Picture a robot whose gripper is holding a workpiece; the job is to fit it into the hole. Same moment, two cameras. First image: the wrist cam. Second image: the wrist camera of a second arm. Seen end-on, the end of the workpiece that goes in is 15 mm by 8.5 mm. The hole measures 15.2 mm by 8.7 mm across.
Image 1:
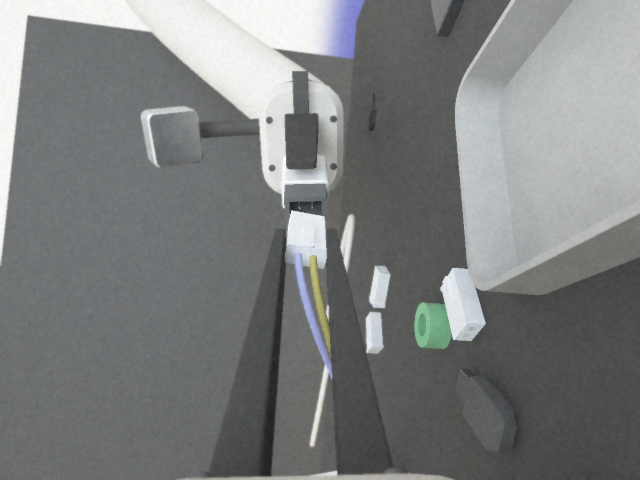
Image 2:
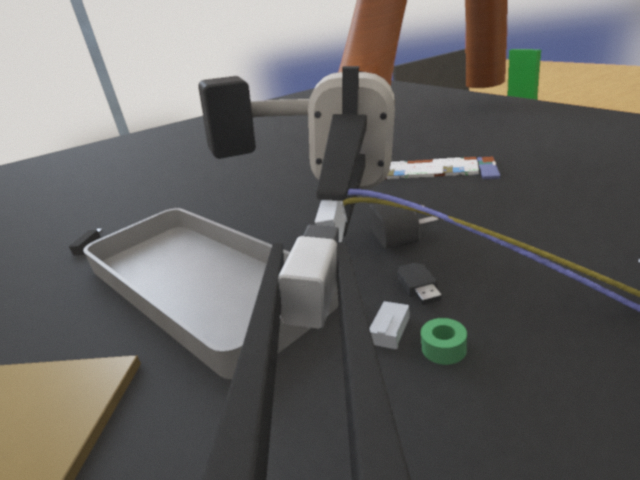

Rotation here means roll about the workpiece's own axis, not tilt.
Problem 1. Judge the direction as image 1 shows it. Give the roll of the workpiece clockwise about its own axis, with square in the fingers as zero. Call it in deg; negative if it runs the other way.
12.7
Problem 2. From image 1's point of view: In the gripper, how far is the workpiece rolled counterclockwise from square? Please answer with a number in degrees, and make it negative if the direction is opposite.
-12.7
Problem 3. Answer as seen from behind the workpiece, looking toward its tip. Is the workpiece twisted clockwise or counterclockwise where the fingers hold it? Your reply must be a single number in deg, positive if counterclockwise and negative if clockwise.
-12.7
